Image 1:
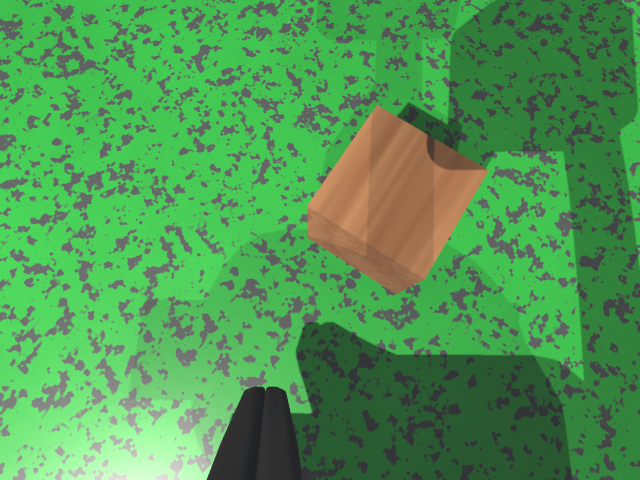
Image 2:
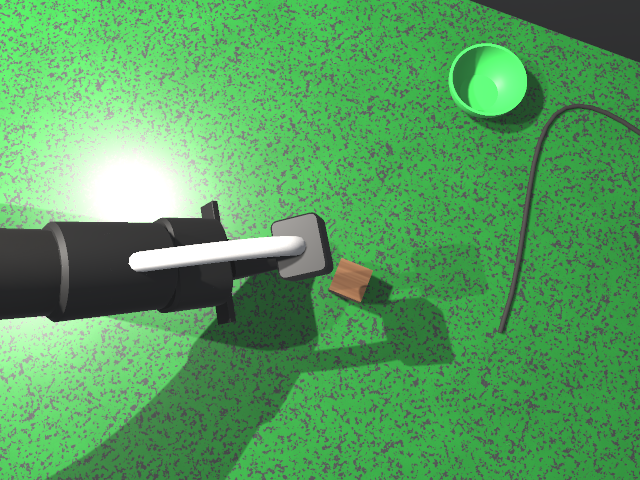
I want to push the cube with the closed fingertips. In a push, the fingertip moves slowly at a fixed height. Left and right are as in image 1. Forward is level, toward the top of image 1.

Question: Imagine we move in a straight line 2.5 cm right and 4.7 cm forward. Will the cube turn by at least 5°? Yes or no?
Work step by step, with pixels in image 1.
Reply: The push goes from (266, 396) to (367, 207).
In image 1, it goes mostly up.
The center of mass is at (387, 208). Projected to the push's height, it's at (393, 198).
The push's line passes left of the center of mass.
Pushing up, left of the center of mass, turns it clockwise.
Answer: Yes
